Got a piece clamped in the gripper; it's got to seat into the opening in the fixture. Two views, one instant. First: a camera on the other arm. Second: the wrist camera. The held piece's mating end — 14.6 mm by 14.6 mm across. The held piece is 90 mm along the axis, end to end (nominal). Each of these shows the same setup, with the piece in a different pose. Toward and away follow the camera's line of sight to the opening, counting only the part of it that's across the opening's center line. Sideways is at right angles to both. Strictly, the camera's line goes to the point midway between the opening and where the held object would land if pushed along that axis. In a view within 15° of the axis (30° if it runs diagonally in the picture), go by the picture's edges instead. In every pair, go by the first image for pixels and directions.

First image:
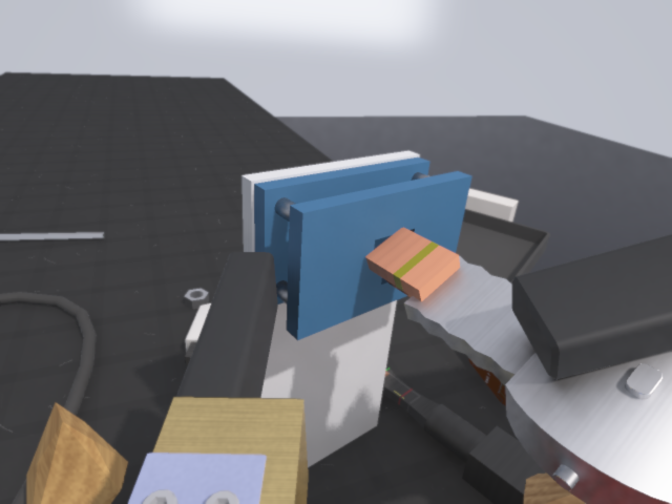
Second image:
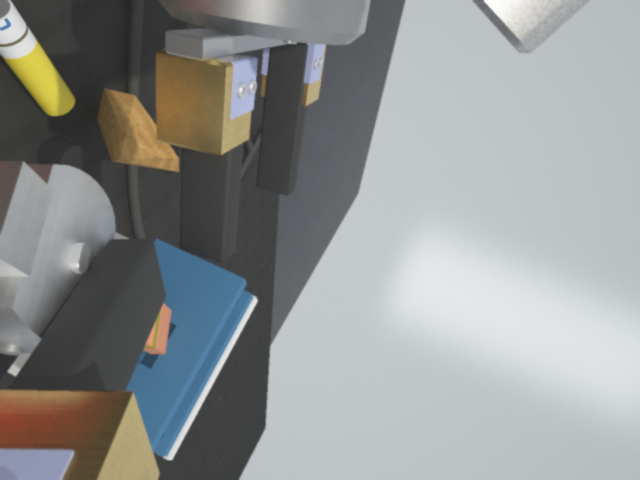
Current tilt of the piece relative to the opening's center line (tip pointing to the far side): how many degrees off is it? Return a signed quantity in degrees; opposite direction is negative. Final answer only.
0
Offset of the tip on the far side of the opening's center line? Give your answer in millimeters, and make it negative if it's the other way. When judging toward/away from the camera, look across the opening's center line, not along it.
-1.5
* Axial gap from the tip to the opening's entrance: 0.1 mm

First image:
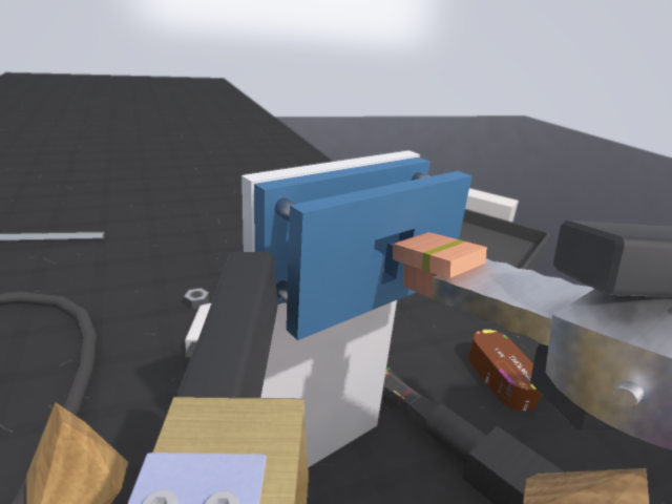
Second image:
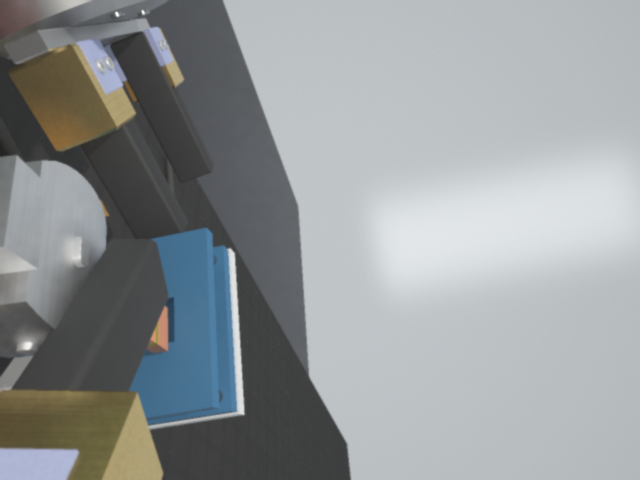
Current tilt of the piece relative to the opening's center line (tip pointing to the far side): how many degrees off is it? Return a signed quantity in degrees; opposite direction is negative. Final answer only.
5
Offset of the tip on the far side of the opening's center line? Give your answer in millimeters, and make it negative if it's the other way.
3.7
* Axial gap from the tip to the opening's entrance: 3.2 mm

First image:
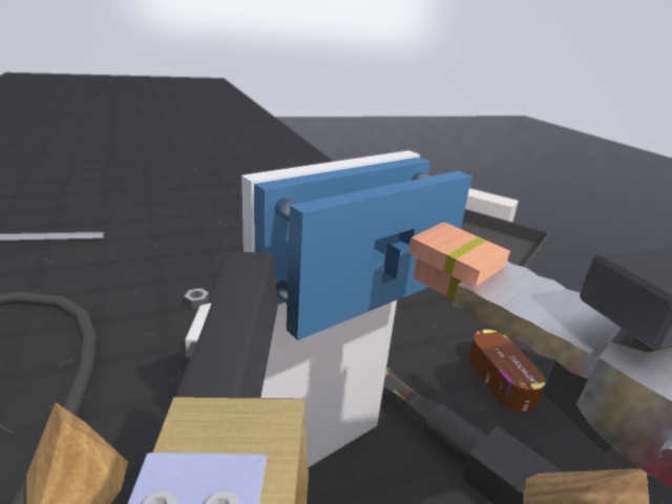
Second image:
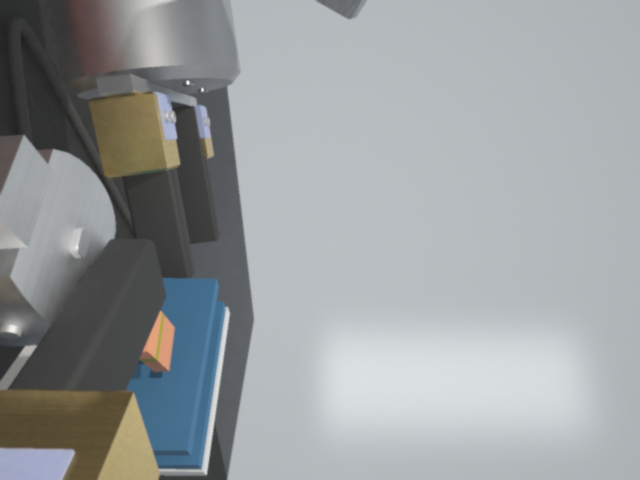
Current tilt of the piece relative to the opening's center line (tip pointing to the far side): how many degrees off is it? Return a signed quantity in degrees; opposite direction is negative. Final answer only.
-7
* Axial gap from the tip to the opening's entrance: 8.7 mm

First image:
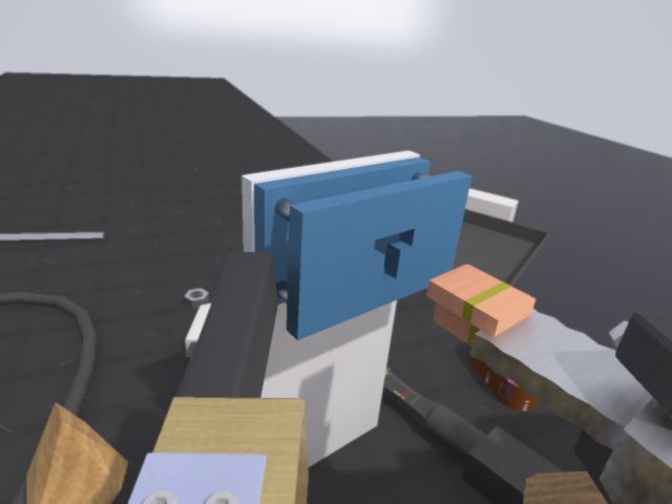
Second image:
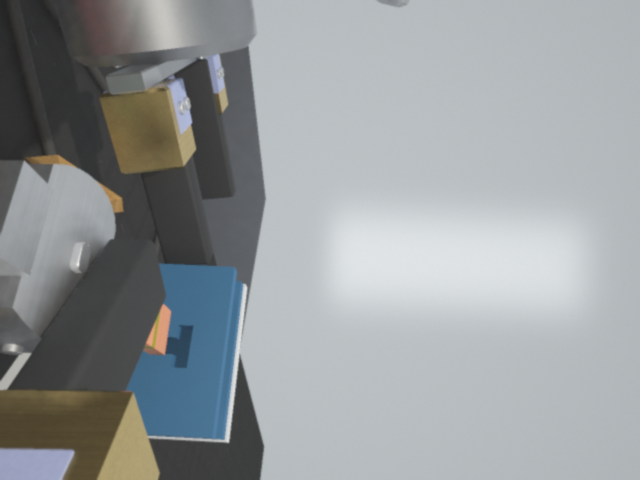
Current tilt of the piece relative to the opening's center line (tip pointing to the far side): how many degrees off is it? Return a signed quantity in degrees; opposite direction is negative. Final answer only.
0
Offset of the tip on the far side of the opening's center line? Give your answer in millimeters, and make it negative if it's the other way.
1.0
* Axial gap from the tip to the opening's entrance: 19.6 mm

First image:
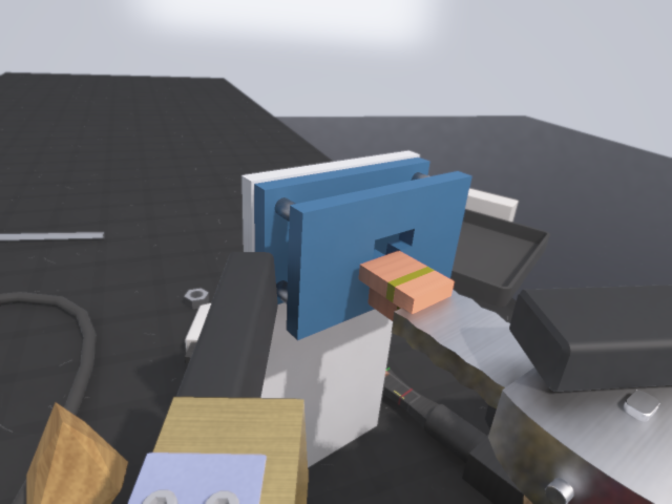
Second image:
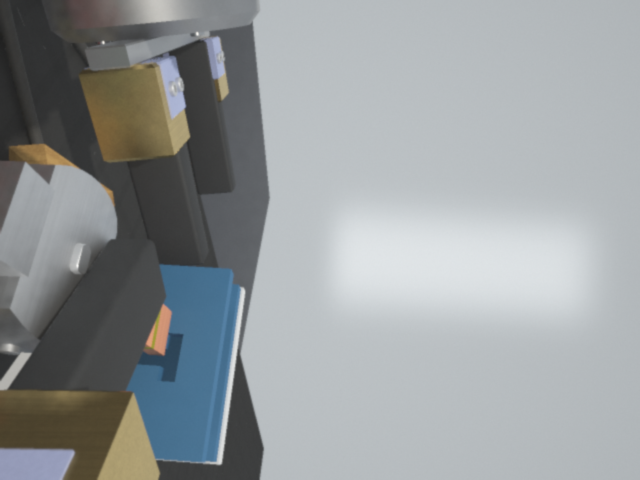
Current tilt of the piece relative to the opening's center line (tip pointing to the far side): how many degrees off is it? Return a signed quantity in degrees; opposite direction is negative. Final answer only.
0
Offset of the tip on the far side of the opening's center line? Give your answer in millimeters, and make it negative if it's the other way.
-3.4
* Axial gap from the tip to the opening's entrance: 1.7 mm
